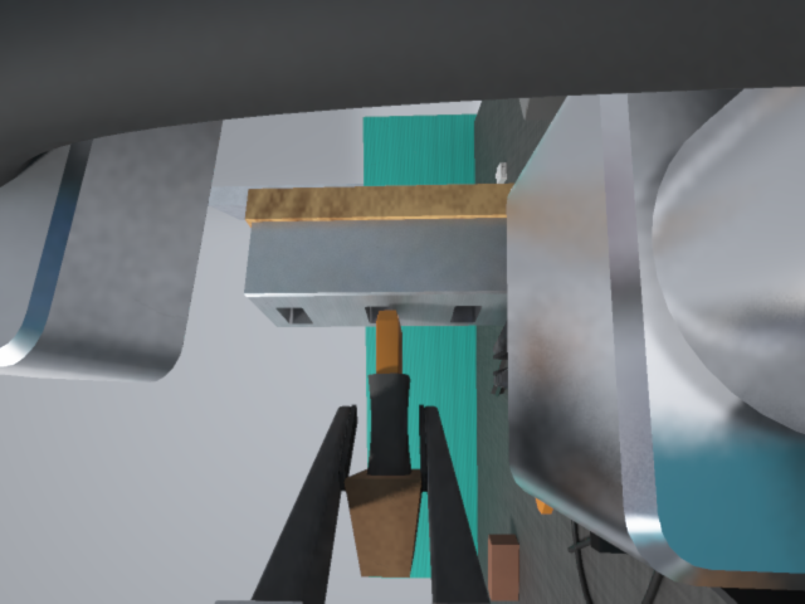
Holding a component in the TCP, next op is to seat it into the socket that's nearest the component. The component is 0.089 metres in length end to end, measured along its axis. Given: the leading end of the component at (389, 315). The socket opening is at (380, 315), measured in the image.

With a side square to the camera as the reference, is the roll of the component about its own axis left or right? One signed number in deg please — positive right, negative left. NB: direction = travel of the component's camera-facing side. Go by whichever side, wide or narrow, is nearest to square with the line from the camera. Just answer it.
-6

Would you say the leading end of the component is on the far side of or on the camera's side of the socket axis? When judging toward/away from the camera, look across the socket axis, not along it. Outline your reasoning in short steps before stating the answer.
Tip at (389, 315), socket at (380, 315)
Gap along the axis ≈ 2.6 mm
Pushed straight in, it lands at (389, 309)
Its miss has a component of 5.9 px towards the camera
Scale that way ≈ 0.75 px/mm
Offset = 5.9 / 0.75 = 7.9 mm
Answer: camera's side

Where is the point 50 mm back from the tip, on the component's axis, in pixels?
(390, 446)

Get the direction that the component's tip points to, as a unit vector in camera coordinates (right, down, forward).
[0.00, -0.96, 0.28]

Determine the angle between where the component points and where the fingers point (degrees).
51 degrees

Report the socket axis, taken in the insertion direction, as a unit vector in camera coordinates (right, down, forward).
[0.00, -0.95, 0.32]
